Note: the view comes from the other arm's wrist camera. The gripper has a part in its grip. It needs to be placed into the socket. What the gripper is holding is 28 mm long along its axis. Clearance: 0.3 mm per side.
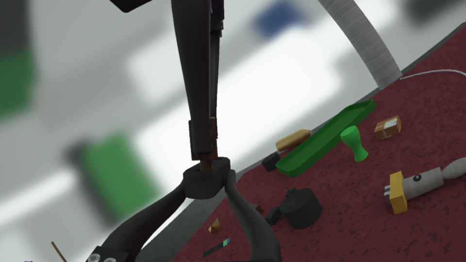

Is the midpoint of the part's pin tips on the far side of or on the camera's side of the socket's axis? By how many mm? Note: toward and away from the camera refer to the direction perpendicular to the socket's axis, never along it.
Unclear from this view: somewhere between 12.0 mm to the camera's side and 2.0 mm to the far side. I'd look again from closer, or from another side.

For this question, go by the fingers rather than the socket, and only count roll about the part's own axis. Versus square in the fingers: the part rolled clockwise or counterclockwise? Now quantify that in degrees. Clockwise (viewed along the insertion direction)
counterclockwise, 4 degrees

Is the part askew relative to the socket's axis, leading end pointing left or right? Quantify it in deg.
right, 1 degree

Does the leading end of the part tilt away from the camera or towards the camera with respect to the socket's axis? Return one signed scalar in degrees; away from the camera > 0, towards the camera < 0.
2

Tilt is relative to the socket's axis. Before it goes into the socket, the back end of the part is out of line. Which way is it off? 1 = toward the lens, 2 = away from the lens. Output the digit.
1

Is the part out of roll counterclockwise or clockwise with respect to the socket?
counterclockwise
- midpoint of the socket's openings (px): (209, 164)
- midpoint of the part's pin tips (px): (207, 163)
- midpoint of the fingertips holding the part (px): (208, 144)
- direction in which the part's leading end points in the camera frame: [0.06, 0.99, 0.09]
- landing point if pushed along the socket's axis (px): (207, 167)
